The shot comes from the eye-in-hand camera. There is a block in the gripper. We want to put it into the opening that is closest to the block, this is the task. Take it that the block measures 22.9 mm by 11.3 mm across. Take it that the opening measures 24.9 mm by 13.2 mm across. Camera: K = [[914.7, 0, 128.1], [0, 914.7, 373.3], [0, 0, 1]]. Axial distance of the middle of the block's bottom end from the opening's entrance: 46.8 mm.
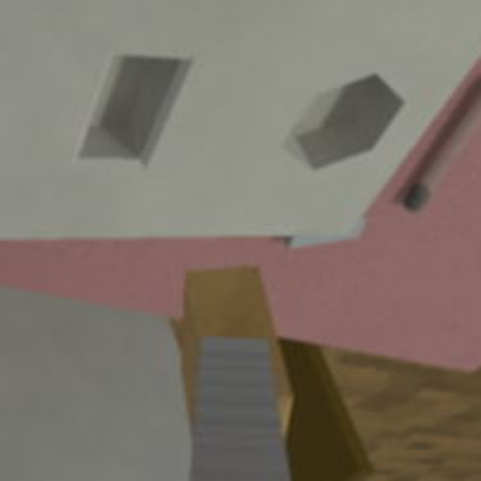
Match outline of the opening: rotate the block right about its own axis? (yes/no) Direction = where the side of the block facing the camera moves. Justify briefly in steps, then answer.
Across its leading end, its midline runs from x=185, y=319 to x=247, y=315
Matched to the opening, that would run from x=187, y=313 to x=245, y=321
So it's rolled about 17° left
Answer: yes
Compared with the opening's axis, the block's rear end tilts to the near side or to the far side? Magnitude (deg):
near side, 14°
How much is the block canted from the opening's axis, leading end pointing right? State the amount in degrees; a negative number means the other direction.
+7
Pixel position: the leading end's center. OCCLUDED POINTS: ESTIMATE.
x=216, y=317
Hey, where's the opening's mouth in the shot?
x=129, y=116
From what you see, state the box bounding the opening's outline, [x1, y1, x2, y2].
[79, 60, 184, 164]
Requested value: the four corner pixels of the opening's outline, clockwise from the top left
x=115, y=60, x=184, y=64, x=141, y=164, x=79, y=163
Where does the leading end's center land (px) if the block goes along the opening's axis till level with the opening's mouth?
x=138, y=112
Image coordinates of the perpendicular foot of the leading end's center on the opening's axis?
x=206, y=321
